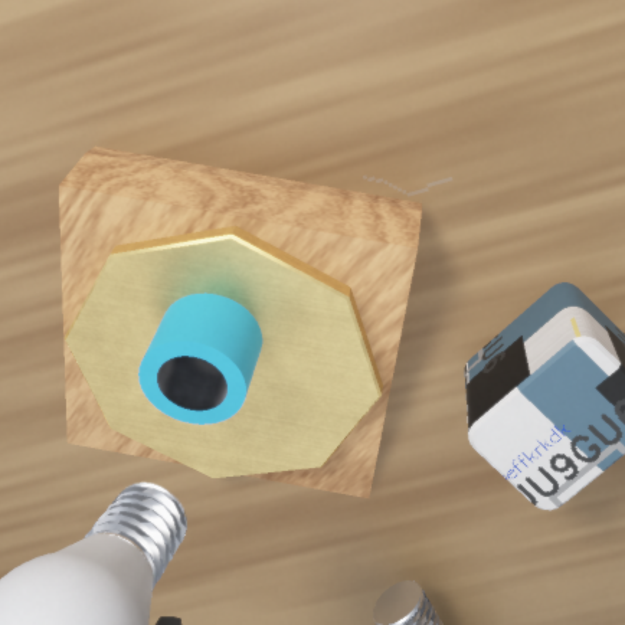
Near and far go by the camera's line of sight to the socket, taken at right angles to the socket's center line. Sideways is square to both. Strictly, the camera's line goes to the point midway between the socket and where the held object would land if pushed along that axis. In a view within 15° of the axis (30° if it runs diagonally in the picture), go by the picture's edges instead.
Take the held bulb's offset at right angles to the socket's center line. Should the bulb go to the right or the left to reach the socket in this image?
The left
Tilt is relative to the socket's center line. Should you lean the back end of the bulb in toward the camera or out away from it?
away
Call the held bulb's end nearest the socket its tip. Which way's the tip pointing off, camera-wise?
Away from the camera.
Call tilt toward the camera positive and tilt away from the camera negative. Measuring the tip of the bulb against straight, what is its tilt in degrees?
-11°
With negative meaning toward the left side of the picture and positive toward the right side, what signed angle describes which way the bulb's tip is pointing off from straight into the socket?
+11°
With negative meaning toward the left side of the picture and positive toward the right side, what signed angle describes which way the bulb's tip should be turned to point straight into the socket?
-11°
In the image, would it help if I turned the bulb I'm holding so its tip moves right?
No
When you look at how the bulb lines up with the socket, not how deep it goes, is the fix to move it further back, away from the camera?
Yes
